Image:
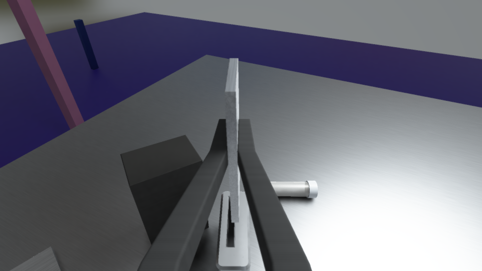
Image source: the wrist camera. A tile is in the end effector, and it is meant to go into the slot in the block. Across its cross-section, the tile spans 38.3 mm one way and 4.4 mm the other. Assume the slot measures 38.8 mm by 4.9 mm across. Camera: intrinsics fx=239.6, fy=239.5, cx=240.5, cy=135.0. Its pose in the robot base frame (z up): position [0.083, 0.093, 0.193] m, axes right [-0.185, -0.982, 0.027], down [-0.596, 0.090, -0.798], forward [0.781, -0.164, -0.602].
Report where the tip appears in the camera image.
(236, 196)

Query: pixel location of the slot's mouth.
(231, 219)

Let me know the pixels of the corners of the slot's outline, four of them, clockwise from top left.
(228, 196), (235, 196), (233, 246), (226, 246)

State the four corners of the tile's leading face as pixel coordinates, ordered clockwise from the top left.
(233, 175), (239, 175), (238, 222), (231, 222)

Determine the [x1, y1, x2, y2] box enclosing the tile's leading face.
[231, 175, 239, 222]

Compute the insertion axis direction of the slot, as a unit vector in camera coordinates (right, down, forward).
[-0.03, 0.80, 0.60]

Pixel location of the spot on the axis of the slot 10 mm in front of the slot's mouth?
(231, 210)

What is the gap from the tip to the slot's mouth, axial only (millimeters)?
21.6 mm

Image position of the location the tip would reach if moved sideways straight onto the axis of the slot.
(231, 199)

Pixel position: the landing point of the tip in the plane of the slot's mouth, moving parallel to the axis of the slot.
(235, 216)

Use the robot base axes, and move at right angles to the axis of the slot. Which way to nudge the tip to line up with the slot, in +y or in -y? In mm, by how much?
+y, 3.6 mm

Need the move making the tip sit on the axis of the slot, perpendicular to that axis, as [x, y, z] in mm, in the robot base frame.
[-1.6, 3.6, 0.0]

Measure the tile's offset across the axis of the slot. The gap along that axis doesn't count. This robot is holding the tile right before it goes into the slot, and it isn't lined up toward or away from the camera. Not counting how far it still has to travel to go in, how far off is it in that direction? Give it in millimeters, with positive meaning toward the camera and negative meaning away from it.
-2.2 mm

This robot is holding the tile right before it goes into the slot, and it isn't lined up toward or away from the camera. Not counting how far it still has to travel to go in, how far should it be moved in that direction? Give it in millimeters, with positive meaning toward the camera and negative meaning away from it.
+2.2 mm

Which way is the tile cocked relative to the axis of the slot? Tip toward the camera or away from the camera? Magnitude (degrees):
toward, 0.8°

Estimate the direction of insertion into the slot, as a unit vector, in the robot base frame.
[0.00, 0.00, -1.00]

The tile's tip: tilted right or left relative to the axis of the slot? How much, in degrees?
right, 2.1°

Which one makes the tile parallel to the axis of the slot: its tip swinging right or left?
left

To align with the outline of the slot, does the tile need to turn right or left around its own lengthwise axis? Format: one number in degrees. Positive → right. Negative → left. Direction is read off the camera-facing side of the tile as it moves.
0.7
